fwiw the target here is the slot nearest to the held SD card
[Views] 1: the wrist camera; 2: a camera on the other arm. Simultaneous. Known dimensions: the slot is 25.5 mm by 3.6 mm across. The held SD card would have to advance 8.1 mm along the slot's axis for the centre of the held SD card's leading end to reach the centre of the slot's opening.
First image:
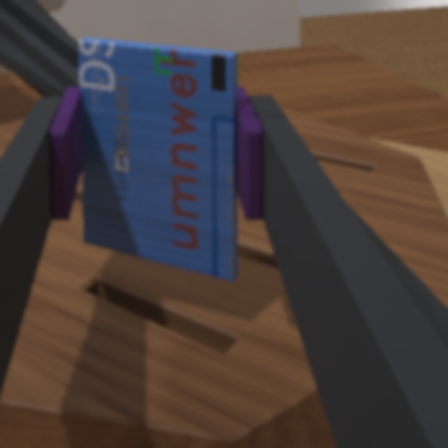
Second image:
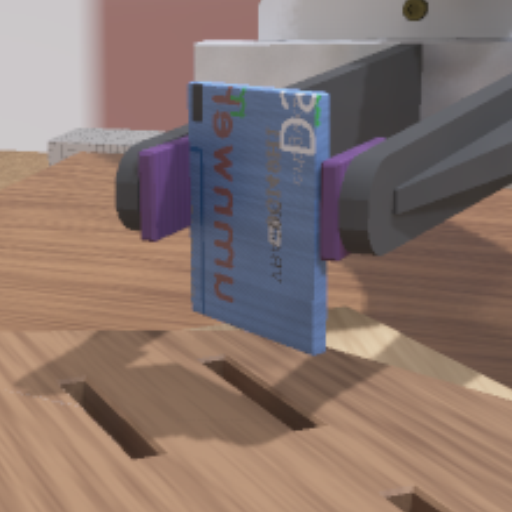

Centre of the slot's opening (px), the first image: [155, 310]
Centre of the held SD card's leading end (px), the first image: [157, 258]
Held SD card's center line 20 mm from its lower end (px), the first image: [155, 127]
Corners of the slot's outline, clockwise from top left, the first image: [82, 288], [97, 276], [237, 335], [224, 351]
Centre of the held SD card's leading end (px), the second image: [254, 331]
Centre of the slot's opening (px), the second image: [257, 389]
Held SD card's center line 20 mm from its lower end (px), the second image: [253, 181]
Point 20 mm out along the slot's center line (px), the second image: [261, 245]
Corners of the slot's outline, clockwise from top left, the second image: [201, 359], [223, 355], [322, 424], [296, 429]
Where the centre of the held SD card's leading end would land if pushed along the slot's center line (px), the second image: [252, 388]
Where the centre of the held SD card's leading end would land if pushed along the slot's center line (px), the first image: [159, 310]
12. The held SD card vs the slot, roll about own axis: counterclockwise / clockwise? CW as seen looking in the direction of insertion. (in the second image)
Counterclockwise
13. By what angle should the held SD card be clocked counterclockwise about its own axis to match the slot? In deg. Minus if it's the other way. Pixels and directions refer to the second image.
-11
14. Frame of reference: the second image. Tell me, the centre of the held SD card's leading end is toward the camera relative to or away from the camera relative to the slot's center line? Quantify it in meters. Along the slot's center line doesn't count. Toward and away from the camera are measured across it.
0.0004 m away
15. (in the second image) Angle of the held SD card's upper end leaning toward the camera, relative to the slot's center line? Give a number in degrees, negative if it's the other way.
-1
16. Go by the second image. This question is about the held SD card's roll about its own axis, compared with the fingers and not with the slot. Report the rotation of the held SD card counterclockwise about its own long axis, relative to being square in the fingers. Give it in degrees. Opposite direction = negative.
-24
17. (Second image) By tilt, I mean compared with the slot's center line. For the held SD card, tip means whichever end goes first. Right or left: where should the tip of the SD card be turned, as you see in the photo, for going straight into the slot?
left
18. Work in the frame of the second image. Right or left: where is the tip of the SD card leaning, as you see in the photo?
right
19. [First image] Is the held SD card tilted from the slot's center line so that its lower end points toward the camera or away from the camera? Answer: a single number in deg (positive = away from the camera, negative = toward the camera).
0
